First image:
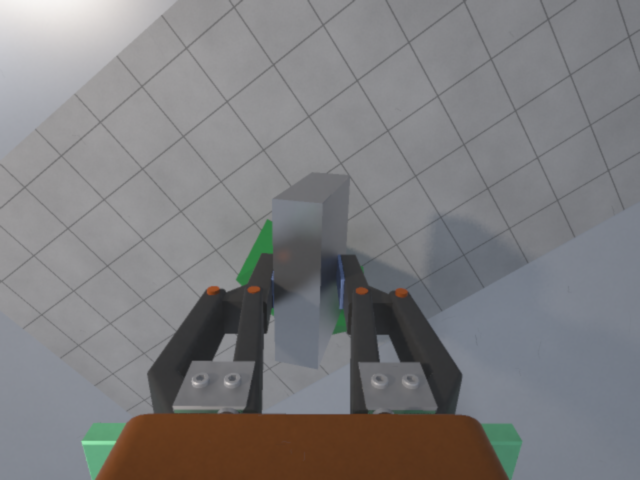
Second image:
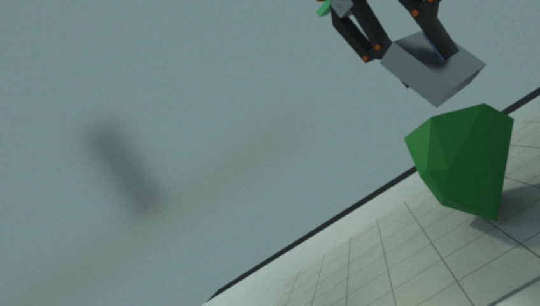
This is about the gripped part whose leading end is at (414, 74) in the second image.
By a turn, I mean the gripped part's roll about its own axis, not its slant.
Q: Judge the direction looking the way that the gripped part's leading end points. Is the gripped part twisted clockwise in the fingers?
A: yes
